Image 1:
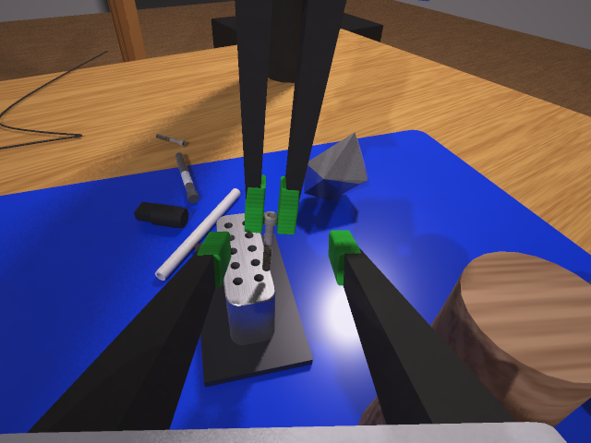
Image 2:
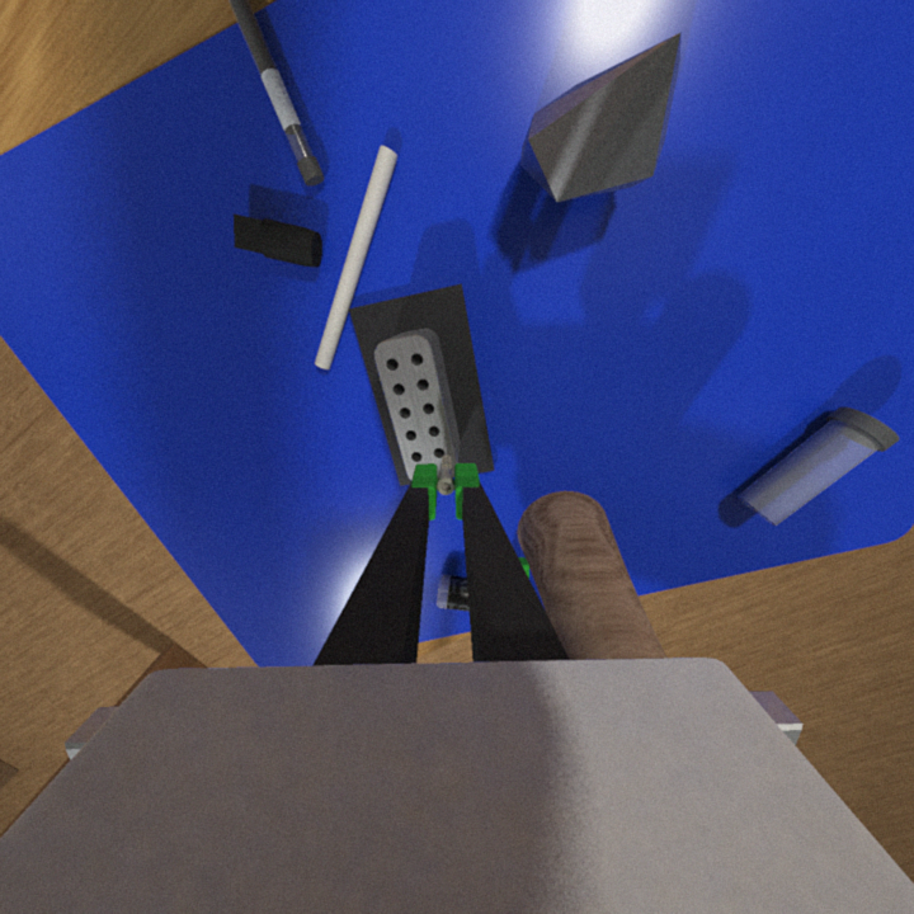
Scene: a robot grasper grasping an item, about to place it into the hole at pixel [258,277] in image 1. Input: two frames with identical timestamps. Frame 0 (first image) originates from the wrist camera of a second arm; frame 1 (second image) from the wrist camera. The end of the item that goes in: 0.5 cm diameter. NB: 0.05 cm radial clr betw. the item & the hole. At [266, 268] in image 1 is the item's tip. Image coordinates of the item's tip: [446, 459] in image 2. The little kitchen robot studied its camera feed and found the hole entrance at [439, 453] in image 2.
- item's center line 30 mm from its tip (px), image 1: [269, 228]
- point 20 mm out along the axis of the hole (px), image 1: [258, 255]
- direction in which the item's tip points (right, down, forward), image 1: [-0.10, 0.81, 0.58]
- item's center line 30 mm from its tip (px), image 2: [446, 479]
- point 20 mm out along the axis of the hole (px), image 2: [435, 468]
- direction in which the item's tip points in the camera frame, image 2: [-0.02, -0.30, 0.95]
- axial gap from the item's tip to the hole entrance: 0.81 cm
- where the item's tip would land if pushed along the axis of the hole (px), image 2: [447, 453]
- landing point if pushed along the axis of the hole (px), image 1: [266, 277]
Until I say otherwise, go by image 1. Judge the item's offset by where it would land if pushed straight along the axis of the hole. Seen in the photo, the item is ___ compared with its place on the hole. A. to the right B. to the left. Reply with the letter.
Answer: A
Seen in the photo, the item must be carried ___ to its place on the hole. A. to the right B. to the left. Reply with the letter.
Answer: B
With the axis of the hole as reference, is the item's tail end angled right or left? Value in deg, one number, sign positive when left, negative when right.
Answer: -4
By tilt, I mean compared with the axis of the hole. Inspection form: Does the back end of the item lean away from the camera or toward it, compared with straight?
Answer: The back end leans 6° away from the camera.
